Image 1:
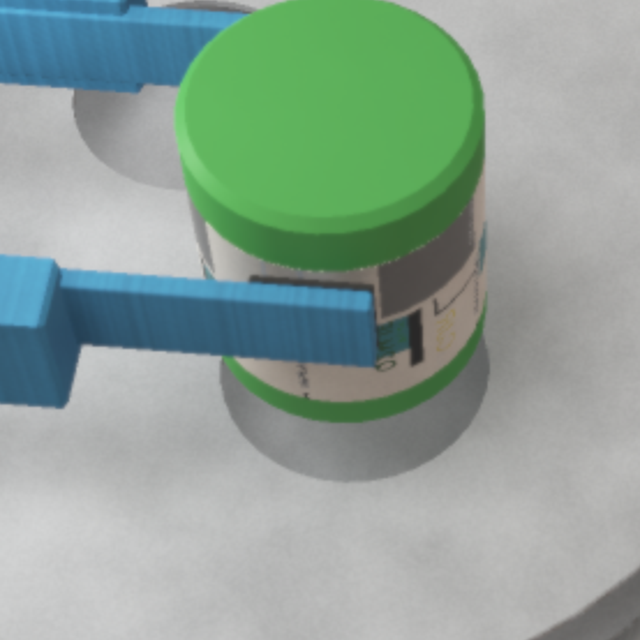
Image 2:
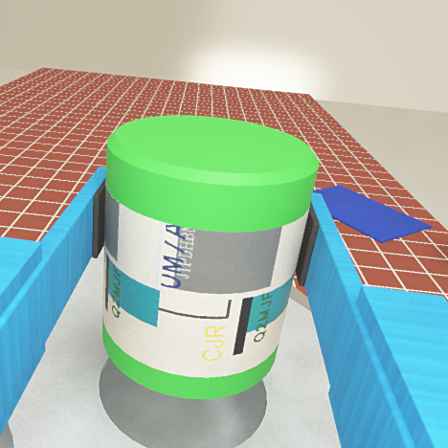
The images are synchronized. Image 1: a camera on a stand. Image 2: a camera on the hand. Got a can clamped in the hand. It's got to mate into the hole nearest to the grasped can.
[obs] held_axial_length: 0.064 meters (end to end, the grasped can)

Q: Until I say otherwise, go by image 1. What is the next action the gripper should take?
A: It's lined up and straight, so slide it straight in.
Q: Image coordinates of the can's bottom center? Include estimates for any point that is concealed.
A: (349, 312)
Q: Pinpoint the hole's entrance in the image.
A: (355, 365)
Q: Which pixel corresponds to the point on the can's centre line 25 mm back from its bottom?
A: (342, 236)
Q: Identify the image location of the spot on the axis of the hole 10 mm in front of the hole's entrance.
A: (352, 338)
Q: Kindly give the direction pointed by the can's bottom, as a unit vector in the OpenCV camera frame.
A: [0.00, 0.55, 0.84]
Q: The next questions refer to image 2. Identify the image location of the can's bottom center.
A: (188, 337)
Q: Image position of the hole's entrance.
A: (183, 383)
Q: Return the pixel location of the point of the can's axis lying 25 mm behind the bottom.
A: (197, 269)
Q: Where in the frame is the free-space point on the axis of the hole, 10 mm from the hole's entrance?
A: (186, 360)
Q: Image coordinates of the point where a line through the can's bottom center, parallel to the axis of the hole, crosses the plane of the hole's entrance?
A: (182, 383)
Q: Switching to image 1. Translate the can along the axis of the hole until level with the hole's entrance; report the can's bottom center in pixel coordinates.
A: (355, 365)
